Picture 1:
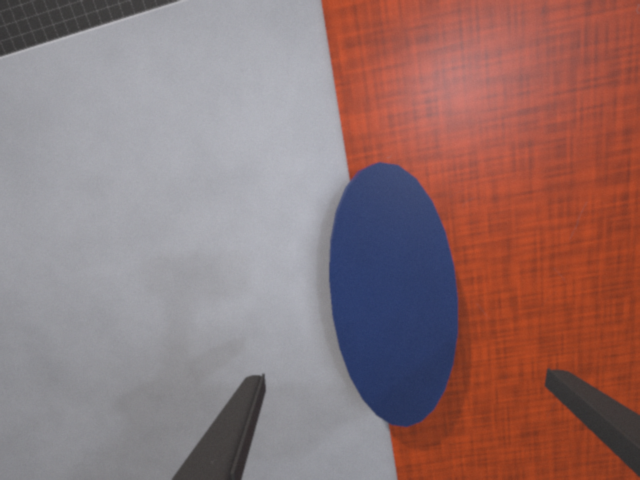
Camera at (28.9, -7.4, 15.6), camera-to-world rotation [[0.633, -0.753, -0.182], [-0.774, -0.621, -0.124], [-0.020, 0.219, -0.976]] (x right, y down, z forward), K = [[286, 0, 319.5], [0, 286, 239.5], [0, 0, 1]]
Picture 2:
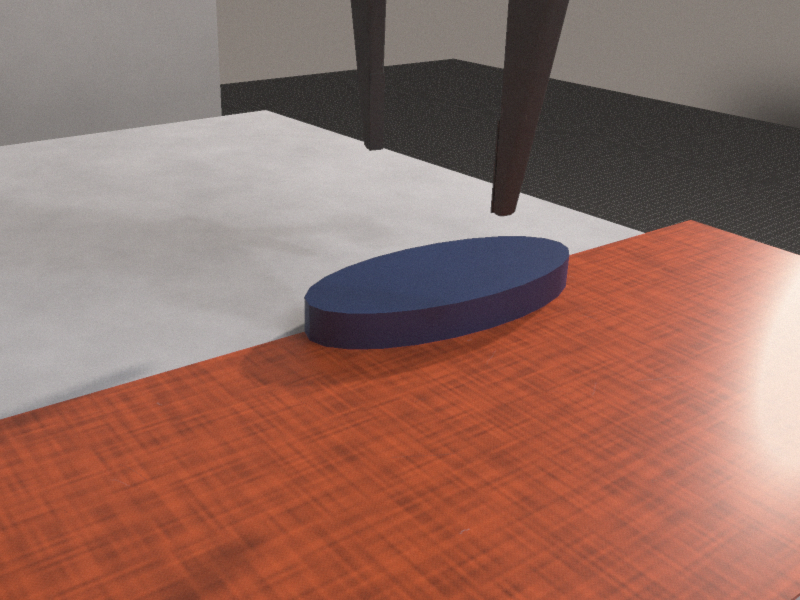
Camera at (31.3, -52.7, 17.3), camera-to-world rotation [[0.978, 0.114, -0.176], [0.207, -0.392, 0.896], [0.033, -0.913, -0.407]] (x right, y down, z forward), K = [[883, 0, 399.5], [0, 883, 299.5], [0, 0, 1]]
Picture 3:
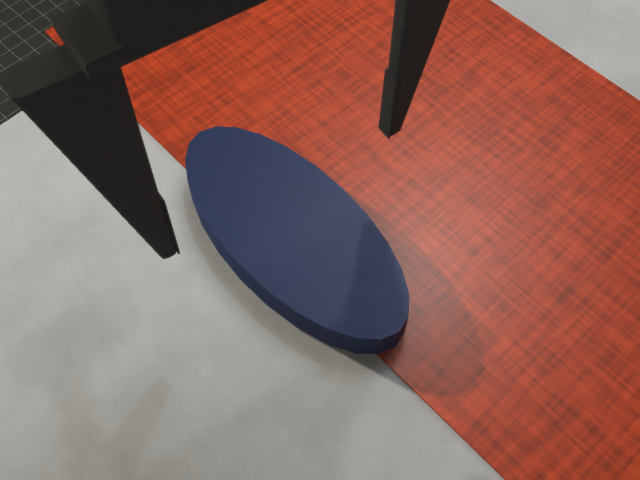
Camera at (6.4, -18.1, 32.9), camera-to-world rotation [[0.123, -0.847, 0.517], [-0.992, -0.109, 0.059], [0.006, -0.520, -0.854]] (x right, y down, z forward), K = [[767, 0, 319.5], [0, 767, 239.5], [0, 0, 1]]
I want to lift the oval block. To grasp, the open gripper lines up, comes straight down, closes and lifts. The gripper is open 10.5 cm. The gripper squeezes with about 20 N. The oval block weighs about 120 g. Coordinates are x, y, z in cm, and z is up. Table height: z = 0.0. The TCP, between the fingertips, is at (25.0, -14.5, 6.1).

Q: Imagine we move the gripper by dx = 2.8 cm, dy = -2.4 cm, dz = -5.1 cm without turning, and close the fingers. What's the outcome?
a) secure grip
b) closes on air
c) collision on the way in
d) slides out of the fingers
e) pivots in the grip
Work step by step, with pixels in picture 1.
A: Open fingertips: (348, 307) and (543, 302)
Their height above the table: 1.0 cm
Way in: a finger hits the oval block at (349, 306).
Answer: c
